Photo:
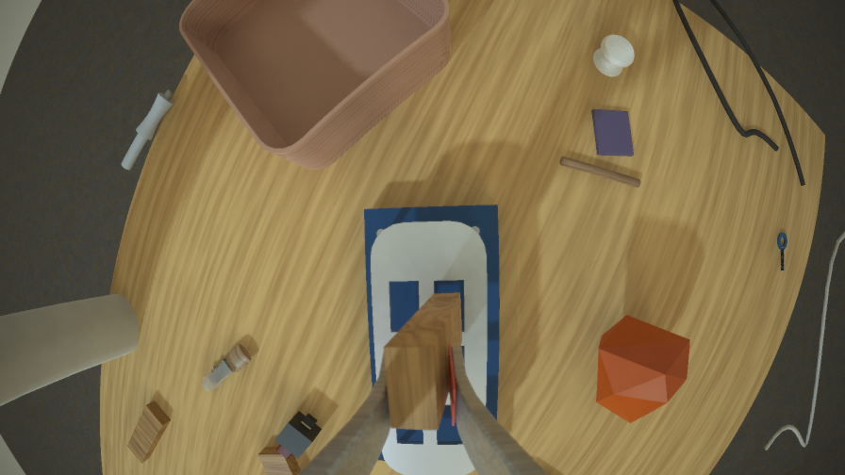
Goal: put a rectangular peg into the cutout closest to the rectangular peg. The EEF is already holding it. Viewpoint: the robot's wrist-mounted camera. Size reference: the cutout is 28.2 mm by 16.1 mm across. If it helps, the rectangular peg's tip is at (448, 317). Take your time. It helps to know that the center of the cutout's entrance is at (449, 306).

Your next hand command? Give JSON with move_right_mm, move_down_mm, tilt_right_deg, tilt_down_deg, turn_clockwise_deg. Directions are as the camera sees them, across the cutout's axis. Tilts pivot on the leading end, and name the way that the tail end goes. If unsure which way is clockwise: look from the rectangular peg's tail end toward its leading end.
{"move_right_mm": 0.5, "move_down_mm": -5.4, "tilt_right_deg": 5, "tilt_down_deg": 0, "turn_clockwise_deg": 2}

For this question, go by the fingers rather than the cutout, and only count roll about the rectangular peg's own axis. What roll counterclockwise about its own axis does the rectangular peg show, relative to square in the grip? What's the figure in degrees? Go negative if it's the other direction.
2
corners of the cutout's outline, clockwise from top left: (433, 280), (463, 279), (464, 331), (434, 332)
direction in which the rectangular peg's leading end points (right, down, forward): [0.18, -0.01, 0.98]
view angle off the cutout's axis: 11°

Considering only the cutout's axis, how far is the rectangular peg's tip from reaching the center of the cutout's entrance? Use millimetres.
Unclear when looking along the axis: about 0 to 15 mm. A side view would help.
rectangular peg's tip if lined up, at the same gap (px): (449, 307)
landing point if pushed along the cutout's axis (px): (448, 316)
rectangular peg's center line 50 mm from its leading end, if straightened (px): (446, 345)
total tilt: 5°
